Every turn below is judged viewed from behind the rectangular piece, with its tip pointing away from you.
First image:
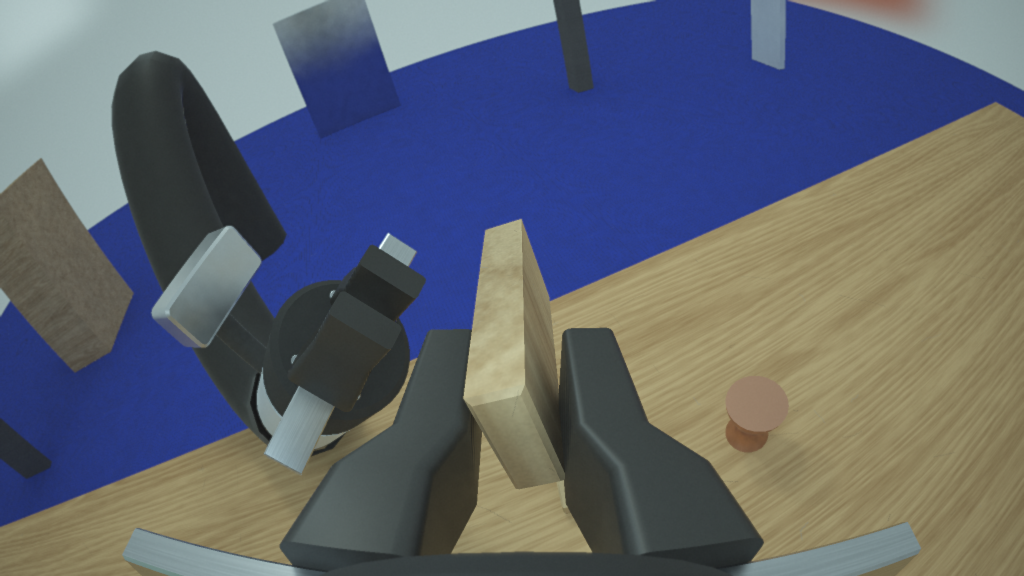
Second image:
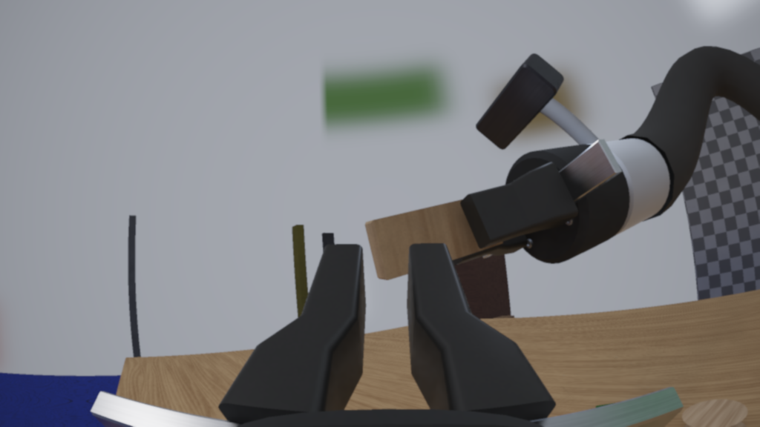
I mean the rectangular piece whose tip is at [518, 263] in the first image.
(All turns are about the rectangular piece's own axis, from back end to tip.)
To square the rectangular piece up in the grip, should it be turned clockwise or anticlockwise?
Clockwise
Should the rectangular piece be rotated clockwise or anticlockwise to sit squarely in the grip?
Clockwise
